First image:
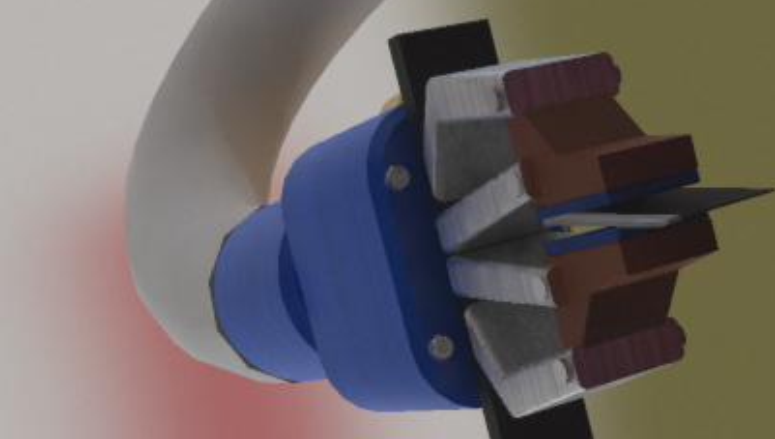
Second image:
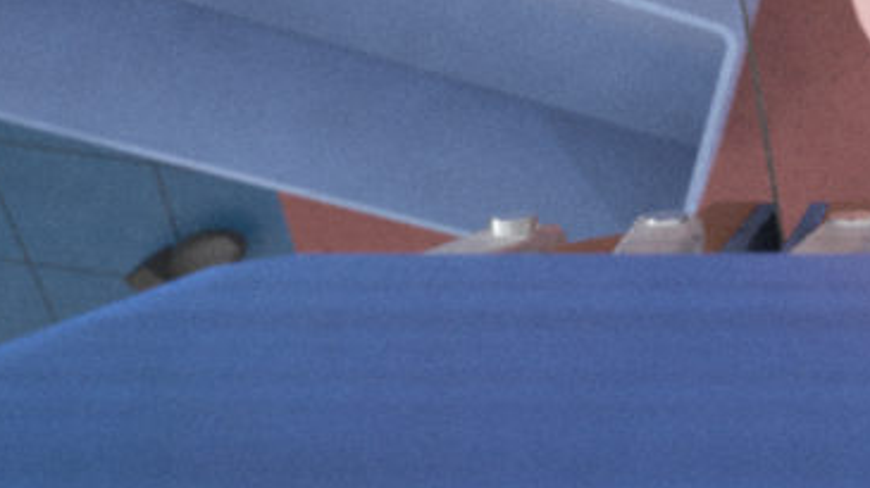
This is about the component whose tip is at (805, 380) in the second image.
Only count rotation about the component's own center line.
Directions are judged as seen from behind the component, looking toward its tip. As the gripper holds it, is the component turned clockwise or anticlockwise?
Anticlockwise

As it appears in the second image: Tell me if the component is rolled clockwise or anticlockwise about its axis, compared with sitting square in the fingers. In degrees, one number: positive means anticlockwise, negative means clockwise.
14

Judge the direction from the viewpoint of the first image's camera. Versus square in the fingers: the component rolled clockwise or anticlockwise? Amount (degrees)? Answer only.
Clockwise, 14°

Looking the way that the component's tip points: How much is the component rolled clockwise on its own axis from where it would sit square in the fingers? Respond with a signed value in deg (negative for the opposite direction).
-14
